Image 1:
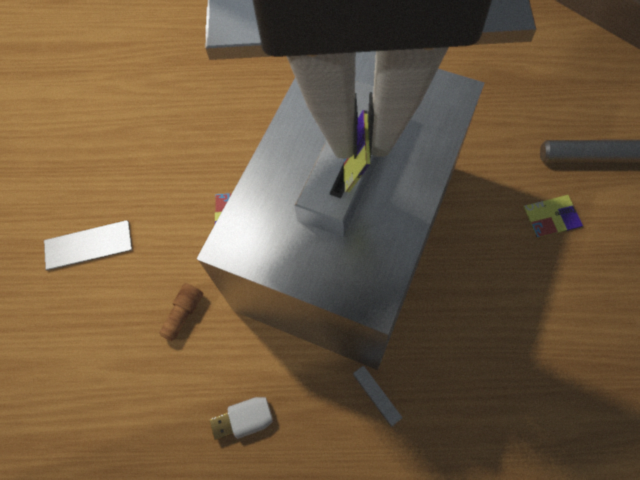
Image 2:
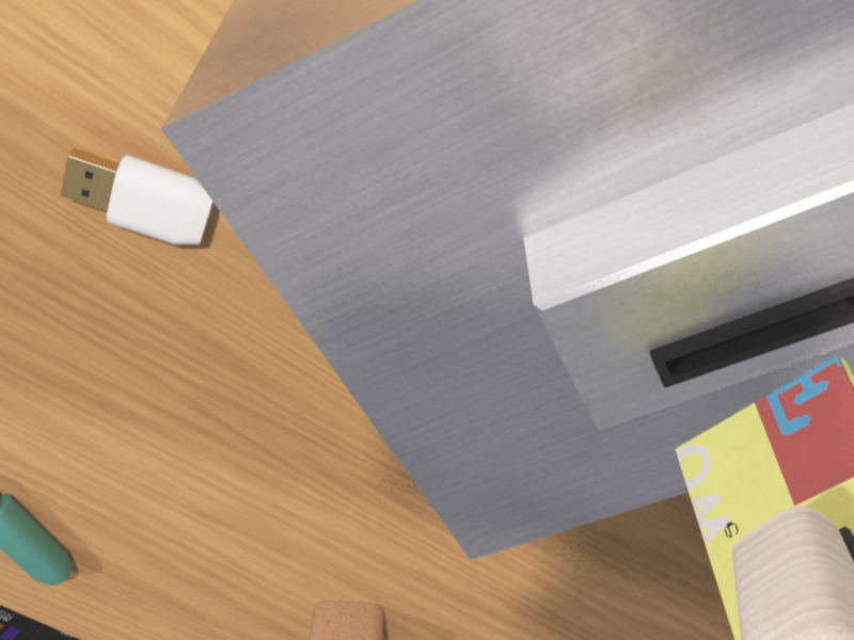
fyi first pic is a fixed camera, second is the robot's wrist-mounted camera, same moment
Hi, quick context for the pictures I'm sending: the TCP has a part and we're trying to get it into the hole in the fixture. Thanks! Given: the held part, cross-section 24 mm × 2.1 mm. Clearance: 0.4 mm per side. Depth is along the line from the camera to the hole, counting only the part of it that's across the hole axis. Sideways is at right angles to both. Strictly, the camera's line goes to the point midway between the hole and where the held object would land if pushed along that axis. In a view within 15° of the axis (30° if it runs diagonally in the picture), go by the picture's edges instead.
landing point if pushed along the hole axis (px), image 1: x=346, y=178
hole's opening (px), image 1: x=346, y=171
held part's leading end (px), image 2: x=755, y=406
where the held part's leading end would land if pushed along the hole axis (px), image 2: x=734, y=356

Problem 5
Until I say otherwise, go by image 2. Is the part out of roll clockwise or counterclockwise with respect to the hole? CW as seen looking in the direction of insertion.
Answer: counterclockwise

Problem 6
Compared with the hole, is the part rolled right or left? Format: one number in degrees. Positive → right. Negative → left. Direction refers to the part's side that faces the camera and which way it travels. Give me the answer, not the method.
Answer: -25
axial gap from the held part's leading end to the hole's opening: 10 mm
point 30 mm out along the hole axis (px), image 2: x=840, y=511
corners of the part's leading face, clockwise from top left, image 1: x=343, y=143, x=347, y=143, x=349, y=192, x=345, y=192
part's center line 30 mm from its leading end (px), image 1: x=365, y=139
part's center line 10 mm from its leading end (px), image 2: x=783, y=477
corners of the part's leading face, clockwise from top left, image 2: x=675, y=447, x=836, y=354, x=845, y=359, x=684, y=451
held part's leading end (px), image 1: x=346, y=167

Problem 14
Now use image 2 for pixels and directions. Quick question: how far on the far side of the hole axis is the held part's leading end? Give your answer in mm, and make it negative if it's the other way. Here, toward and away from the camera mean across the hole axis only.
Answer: 1

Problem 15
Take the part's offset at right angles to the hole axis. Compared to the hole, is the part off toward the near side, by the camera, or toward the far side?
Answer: Toward the far side, 1 mm.
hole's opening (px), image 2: x=759, y=337

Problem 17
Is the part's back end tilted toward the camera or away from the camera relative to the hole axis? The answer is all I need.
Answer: away

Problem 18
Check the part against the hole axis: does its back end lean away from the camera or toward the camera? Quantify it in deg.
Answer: away, 16°

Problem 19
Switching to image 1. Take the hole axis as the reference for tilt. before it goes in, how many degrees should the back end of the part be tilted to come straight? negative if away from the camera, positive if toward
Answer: -7°

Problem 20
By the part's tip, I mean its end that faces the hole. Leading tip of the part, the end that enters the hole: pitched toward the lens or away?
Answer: Away
